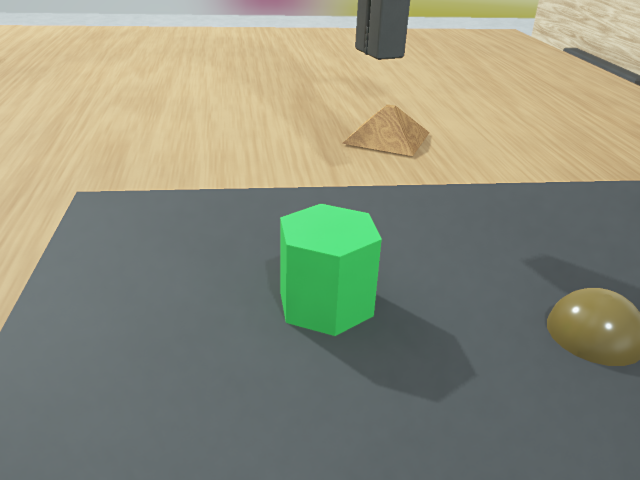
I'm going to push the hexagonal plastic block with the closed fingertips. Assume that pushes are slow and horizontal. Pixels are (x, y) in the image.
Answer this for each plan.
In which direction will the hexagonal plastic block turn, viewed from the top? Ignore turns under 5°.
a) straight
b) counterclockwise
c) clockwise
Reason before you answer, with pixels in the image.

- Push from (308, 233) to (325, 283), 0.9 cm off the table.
Center of mass: (327, 267)
The line of the push goes through the center of mass.
That leaves almost no lever to turn it.
Answer: a
